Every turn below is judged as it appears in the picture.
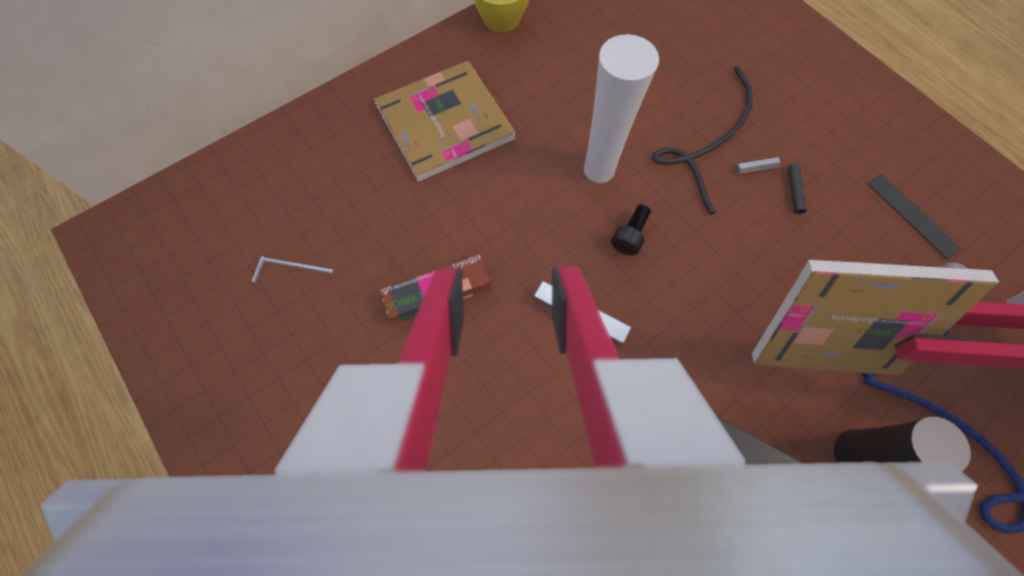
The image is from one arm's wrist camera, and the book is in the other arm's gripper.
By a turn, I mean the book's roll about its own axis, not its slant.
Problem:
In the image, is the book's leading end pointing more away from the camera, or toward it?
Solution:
toward
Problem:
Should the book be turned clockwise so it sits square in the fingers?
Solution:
yes
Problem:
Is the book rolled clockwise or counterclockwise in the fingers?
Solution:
counterclockwise
